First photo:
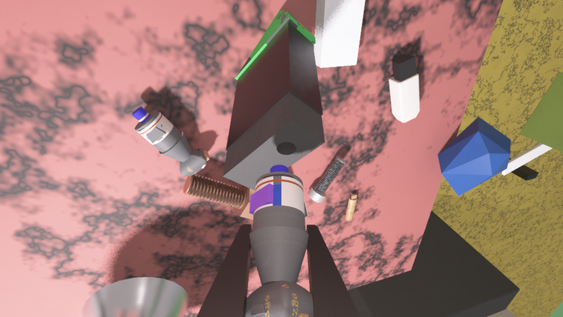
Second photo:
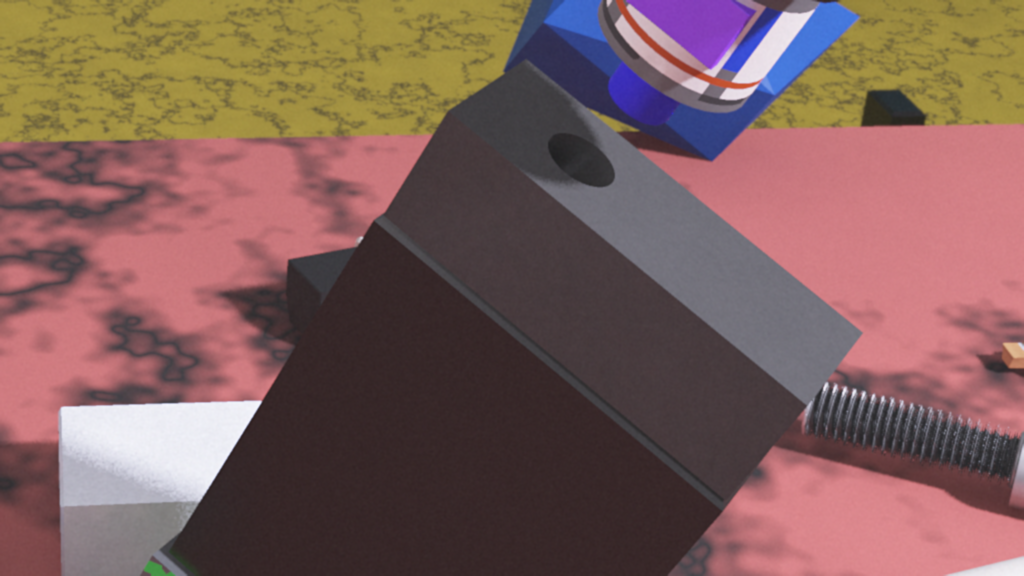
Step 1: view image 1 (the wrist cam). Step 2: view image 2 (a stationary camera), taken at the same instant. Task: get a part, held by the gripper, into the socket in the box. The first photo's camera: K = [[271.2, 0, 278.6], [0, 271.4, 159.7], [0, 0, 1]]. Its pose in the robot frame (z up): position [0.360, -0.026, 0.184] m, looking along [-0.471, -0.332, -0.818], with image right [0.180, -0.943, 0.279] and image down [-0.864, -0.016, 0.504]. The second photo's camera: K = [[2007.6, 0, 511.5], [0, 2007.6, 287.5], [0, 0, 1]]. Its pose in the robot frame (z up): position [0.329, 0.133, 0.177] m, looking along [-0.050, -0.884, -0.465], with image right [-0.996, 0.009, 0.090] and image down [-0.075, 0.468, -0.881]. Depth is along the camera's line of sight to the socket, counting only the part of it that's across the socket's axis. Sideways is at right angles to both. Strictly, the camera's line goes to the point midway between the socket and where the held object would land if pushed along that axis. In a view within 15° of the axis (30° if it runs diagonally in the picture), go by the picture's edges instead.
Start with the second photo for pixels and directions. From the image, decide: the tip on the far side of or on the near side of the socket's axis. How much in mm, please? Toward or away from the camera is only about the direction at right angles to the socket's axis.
near side, 2.6 mm
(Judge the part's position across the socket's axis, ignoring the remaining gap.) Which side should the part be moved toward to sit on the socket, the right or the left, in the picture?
left
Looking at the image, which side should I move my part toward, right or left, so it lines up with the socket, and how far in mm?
Left, 1.4 mm
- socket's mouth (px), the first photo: (286, 148)
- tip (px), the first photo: (279, 169)
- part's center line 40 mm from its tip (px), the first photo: (278, 275)
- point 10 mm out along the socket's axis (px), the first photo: (286, 167)
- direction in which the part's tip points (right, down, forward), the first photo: [0.01, -0.79, 0.61]
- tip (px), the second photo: (637, 101)
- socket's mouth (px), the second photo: (581, 159)
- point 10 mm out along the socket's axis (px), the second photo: (627, 93)
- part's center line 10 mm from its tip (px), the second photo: (688, 30)
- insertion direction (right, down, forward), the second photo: [-0.47, 0.67, 0.57]
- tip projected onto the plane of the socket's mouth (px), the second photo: (584, 177)
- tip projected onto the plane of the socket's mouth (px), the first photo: (279, 148)
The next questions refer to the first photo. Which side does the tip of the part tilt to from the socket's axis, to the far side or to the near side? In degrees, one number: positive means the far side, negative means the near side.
-1
